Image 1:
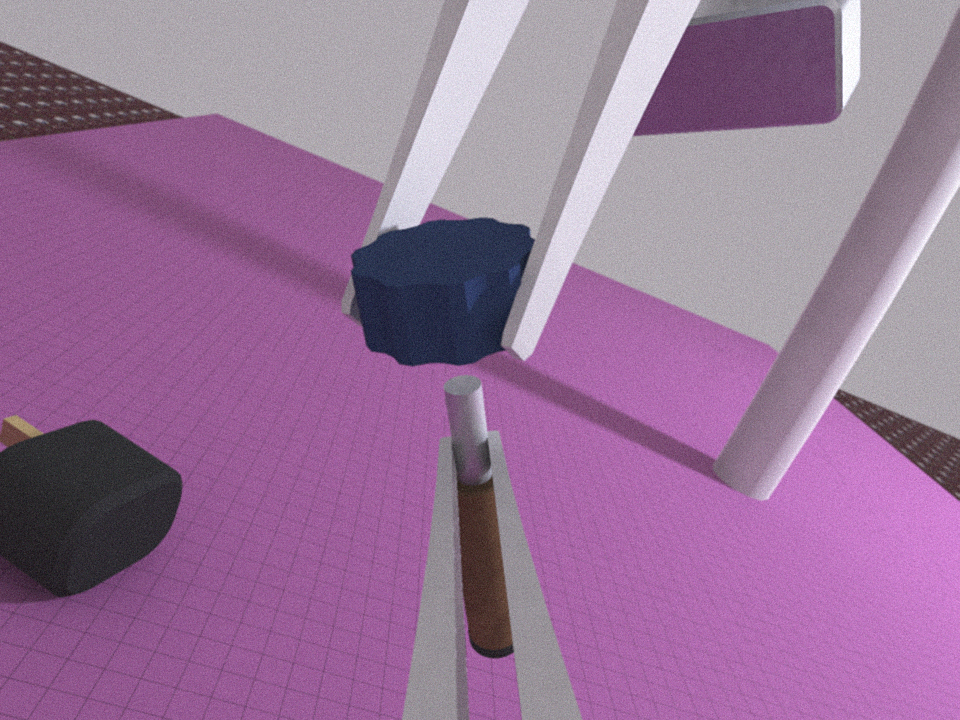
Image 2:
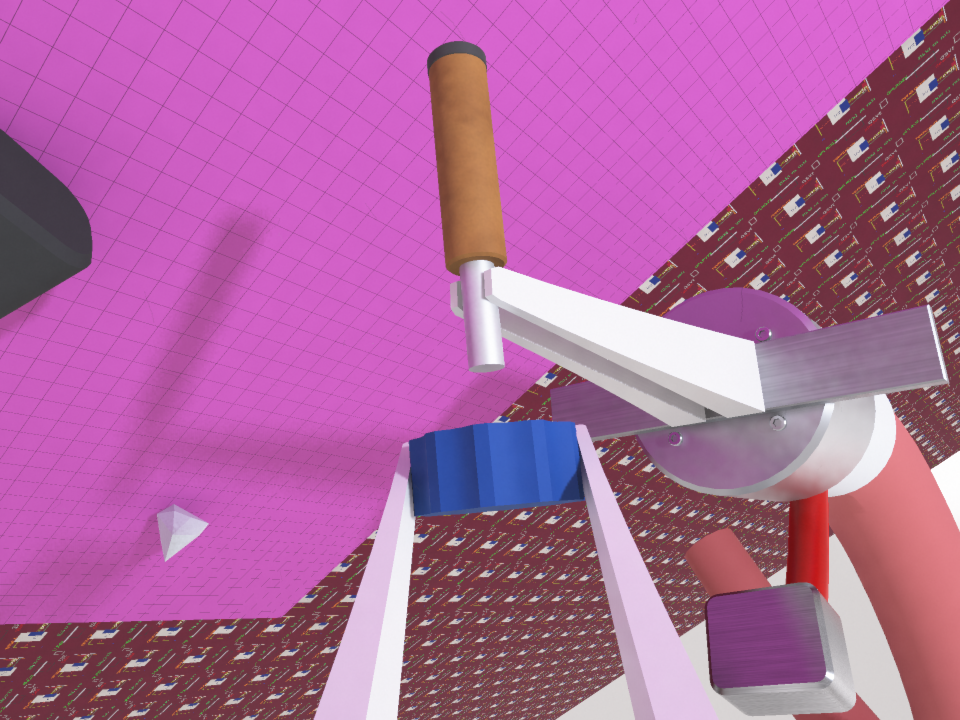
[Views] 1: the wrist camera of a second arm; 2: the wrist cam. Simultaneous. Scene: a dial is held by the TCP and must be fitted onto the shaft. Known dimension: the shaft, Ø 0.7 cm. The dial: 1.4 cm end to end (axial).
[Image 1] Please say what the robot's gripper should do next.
It's lined up and straight, so guide it straight on.
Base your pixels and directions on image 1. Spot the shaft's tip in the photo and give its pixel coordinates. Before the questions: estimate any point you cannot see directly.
[462, 384]
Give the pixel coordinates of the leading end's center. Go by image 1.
[453, 321]
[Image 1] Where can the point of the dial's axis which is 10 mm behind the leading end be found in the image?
[446, 269]
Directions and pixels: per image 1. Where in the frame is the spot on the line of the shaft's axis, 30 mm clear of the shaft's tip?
[441, 229]
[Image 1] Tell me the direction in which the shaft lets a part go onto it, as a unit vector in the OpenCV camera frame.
[0.10, 0.87, 0.49]
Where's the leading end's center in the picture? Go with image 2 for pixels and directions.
[493, 434]
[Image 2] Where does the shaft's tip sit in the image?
[486, 368]
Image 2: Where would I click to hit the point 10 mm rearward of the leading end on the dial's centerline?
[498, 488]
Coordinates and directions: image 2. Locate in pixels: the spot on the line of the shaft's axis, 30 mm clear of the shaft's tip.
[502, 526]
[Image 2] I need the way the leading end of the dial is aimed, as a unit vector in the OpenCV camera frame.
[-0.09, -0.97, 0.23]
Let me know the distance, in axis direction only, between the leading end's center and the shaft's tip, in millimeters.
13.0
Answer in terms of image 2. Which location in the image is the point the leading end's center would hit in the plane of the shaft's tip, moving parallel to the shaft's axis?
[486, 368]
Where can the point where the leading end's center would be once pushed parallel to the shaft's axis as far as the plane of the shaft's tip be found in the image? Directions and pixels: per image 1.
[462, 384]
